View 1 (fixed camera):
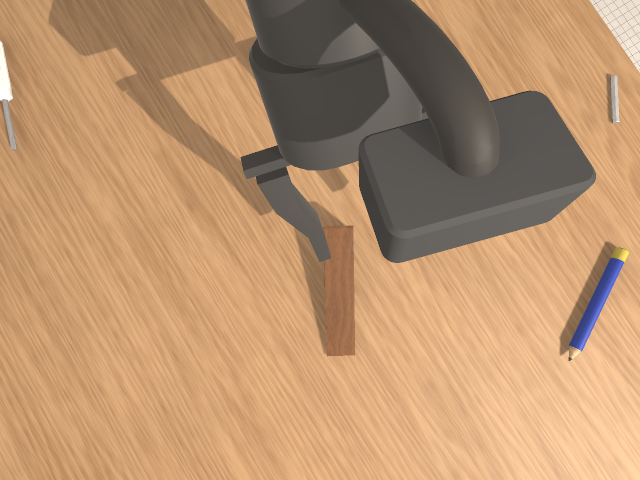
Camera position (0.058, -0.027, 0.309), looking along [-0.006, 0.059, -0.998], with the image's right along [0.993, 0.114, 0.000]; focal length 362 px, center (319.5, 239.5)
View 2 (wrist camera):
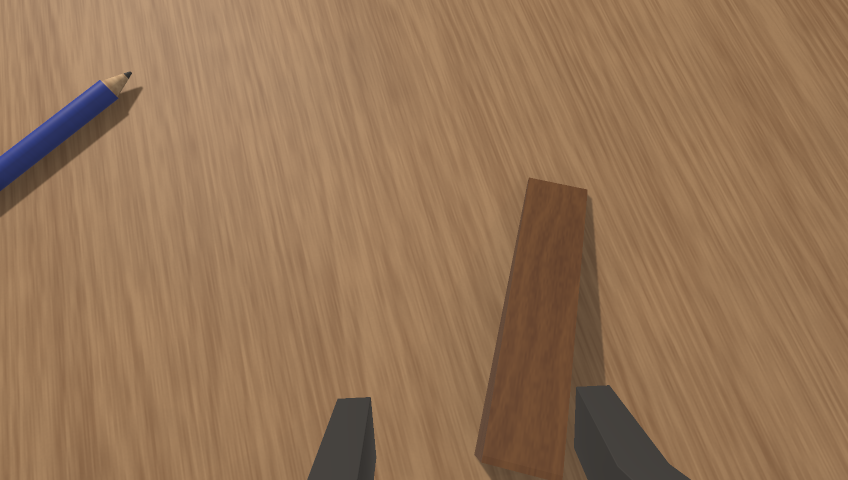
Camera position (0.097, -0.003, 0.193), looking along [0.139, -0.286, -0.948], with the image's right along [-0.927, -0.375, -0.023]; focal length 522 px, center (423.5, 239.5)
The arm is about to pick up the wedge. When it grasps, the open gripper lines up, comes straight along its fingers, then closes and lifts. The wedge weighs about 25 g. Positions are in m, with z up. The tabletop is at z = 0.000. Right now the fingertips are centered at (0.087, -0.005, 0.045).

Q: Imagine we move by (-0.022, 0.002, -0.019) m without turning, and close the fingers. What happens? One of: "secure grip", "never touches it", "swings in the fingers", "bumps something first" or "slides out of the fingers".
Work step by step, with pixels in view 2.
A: Open fingertips: (446, 463) and (630, 454)
Their height above the table: 0.026 m
Way in: clear.
The fingers overlap it by 0.006 m from their tips.
Width at the pads: 0.024 m
Once gripped, the pads press on it about 10° from head-on.
Weight: about 25 g
Center of mass: (532, 348)
The pads can hold that.
Answer: secure grip
